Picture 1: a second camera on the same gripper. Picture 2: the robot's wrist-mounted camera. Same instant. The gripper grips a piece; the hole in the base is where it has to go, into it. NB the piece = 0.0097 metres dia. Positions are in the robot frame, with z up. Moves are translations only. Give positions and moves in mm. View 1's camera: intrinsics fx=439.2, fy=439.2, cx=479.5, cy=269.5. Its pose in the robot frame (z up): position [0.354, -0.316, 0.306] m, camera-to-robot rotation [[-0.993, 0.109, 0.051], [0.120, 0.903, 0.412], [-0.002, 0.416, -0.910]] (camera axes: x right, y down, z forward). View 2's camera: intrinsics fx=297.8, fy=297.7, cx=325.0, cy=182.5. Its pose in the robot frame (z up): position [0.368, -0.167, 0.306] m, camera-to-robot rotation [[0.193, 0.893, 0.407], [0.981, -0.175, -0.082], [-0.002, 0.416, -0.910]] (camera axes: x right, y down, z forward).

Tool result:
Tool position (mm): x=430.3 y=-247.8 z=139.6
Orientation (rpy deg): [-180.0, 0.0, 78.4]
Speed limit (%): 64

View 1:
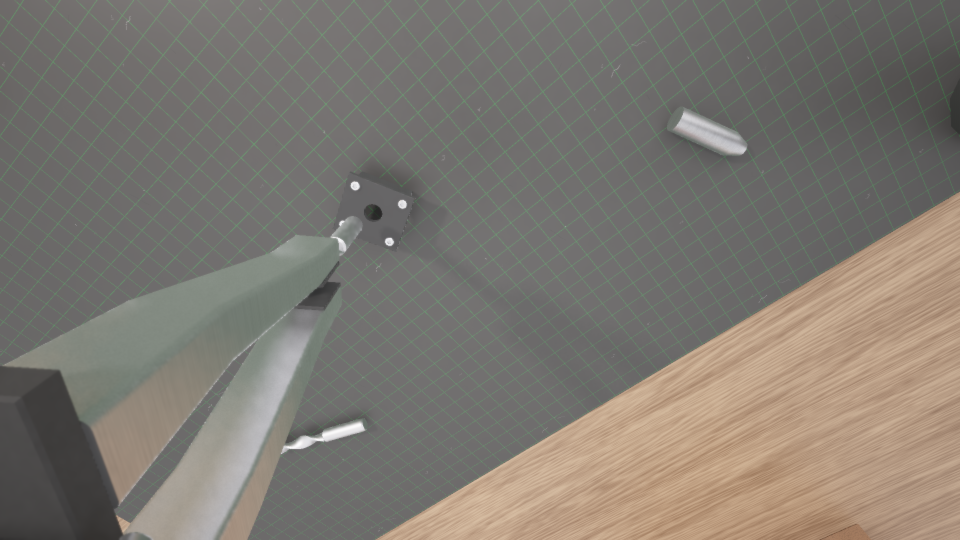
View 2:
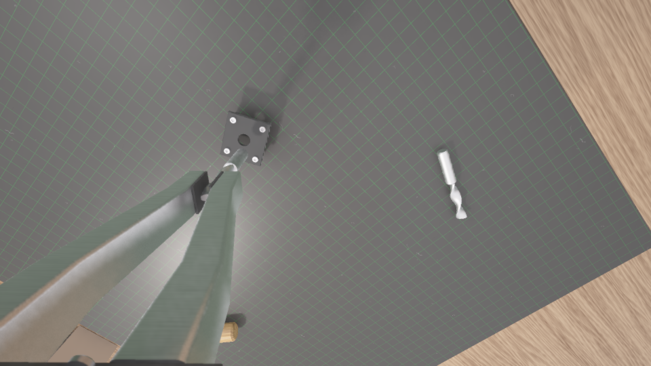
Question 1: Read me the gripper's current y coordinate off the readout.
-247.8 mm
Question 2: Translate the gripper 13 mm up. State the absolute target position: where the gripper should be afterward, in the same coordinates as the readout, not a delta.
x=430.3 y=-247.8 z=152.6
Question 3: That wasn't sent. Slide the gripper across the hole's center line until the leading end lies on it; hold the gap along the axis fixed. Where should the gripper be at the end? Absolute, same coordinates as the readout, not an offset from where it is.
x=423.3 y=-248.4 z=139.6
